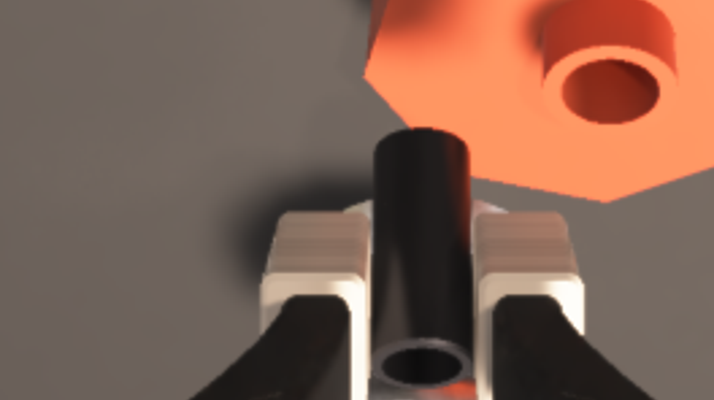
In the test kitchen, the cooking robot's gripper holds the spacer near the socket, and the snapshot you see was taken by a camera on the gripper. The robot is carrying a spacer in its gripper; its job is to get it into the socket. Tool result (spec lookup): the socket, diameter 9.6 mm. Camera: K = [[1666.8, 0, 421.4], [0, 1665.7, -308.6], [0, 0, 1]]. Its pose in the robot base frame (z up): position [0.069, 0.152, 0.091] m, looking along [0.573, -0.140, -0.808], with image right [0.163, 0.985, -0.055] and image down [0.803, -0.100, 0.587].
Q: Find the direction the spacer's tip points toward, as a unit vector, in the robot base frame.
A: [-0.12, -0.04, -0.99]
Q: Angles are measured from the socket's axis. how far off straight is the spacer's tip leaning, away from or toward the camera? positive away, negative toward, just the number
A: -6.6°
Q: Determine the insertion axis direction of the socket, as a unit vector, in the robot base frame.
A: [0.00, 0.00, -1.00]
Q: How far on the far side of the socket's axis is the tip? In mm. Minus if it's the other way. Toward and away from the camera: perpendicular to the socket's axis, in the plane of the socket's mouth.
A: 0
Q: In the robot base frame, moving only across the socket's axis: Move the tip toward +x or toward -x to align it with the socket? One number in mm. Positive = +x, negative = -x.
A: 3
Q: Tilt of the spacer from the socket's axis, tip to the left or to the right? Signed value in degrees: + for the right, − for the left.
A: -3.0
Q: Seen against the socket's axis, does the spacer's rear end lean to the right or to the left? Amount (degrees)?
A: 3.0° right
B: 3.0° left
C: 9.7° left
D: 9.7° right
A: A
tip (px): (421, 154)
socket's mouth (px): (610, 92)
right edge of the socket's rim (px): (660, 93)
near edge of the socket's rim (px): (612, 58)
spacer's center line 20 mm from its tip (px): (421, 361)
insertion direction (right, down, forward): [0.06, -0.59, 0.81]
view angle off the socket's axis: 49.5°
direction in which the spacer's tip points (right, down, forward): [0.00, -0.68, 0.74]
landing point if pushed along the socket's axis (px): (426, 84)
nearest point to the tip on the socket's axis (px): (613, 162)
